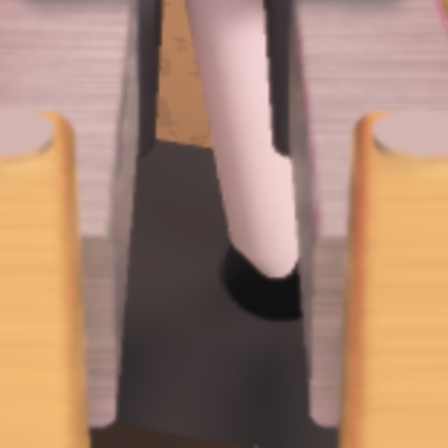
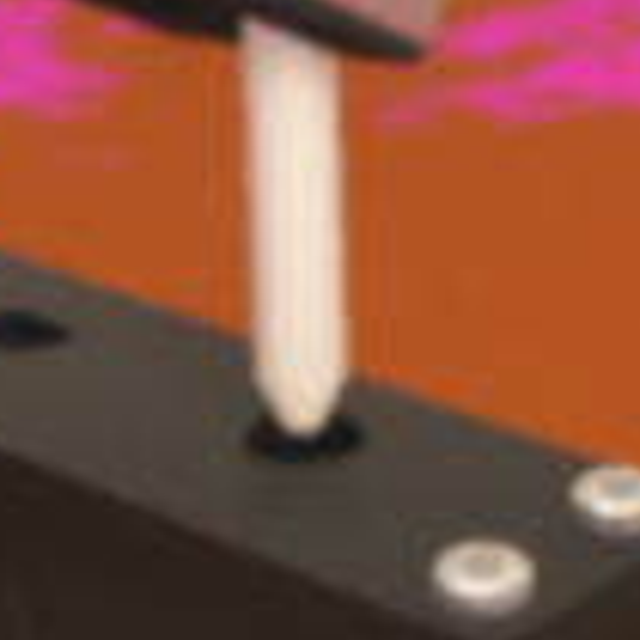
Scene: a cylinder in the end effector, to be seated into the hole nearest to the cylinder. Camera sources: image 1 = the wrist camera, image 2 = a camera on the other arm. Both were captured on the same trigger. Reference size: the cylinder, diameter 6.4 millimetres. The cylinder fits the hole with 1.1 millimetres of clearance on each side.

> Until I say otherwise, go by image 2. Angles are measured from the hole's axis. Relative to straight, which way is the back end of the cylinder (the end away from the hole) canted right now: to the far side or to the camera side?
Far side
